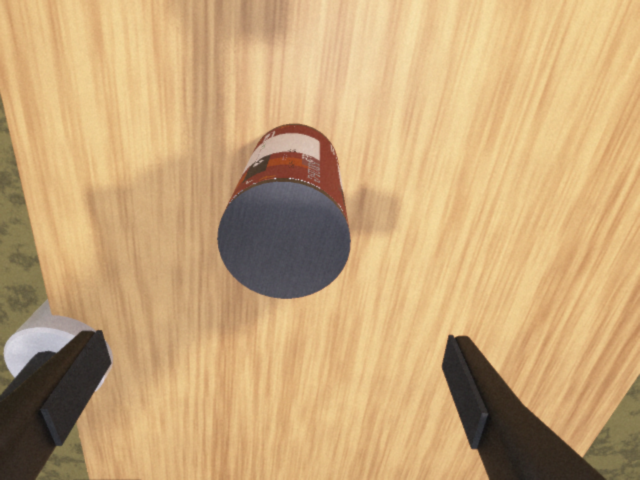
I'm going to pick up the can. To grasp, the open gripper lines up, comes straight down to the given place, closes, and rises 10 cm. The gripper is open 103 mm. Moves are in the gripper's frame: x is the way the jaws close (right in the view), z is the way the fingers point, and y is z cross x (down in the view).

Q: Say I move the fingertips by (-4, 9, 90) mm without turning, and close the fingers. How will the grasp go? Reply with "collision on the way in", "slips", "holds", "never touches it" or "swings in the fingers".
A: holds

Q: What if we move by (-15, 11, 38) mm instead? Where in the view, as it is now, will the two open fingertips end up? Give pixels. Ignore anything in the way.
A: (117, 299) and (376, 303)

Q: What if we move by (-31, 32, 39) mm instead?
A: (92, 338) and (334, 341)

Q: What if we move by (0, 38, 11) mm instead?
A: (142, 404) and (419, 406)

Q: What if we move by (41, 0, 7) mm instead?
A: (246, 332) and (563, 336)

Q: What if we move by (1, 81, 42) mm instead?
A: (185, 412) and (395, 414)

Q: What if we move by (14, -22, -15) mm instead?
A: (116, 322) and (531, 328)
